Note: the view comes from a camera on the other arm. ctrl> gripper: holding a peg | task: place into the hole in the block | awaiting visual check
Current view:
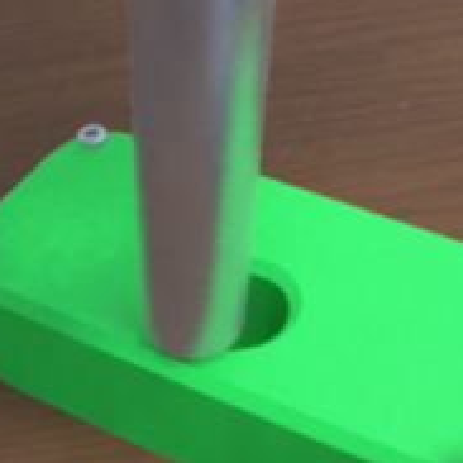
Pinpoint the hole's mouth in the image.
(235, 301)

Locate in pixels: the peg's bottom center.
(192, 313)

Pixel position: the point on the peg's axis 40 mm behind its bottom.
(198, 82)

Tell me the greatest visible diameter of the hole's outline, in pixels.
108 px

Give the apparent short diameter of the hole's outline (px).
77 px

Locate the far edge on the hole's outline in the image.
(231, 264)

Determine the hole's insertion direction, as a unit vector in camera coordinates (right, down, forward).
[0.00, 0.71, 0.71]

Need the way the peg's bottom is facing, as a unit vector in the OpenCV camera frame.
[-0.10, 0.57, 0.82]

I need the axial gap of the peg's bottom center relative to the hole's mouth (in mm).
2.6 mm

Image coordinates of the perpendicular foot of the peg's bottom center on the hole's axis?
(234, 287)

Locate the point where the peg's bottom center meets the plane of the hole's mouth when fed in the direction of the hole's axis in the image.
(194, 328)

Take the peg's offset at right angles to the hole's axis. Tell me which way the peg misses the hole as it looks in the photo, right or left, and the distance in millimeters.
Left, 5.6 millimeters

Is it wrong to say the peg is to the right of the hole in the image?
Yes

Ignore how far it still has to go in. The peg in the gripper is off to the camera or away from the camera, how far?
To the camera, 4.0 mm.

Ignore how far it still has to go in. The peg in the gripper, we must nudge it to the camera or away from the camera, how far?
Away from the camera, 4.0 mm.

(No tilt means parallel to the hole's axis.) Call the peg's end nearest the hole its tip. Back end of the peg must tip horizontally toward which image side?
Left

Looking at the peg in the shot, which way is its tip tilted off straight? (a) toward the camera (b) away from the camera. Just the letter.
b
